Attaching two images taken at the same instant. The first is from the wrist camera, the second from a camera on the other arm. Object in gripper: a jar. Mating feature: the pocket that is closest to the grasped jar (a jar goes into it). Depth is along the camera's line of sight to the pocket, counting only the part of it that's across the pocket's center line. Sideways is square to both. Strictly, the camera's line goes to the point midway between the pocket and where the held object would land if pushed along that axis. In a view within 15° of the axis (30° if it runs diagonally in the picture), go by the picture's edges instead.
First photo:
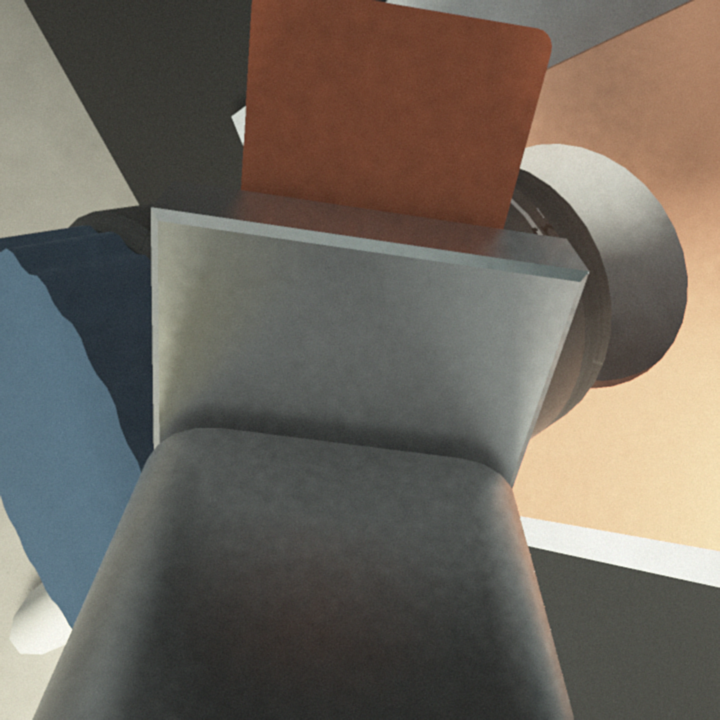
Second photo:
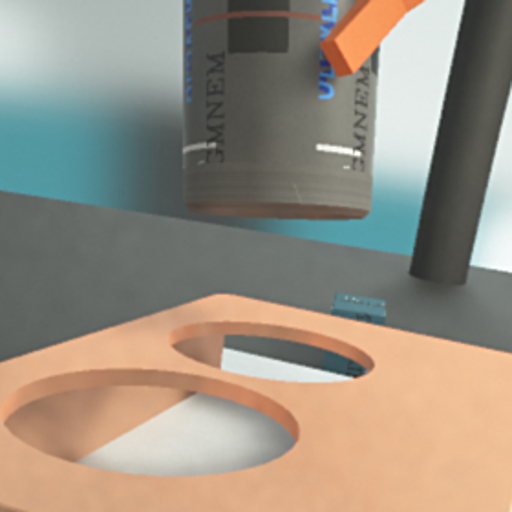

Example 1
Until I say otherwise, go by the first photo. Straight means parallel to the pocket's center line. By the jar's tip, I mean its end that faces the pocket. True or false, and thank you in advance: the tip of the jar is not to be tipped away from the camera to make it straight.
True
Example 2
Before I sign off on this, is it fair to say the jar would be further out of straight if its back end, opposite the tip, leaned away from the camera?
No
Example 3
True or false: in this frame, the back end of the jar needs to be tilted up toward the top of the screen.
False
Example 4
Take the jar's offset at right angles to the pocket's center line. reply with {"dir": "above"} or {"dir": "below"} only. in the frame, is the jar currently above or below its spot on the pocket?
{"dir": "above"}
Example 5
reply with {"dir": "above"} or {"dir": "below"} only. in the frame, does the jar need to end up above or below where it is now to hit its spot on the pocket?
{"dir": "below"}
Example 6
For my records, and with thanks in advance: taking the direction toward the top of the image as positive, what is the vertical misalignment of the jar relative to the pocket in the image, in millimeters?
+4 mm
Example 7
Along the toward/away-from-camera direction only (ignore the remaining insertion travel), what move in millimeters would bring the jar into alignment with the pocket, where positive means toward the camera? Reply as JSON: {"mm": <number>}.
{"mm": -12}
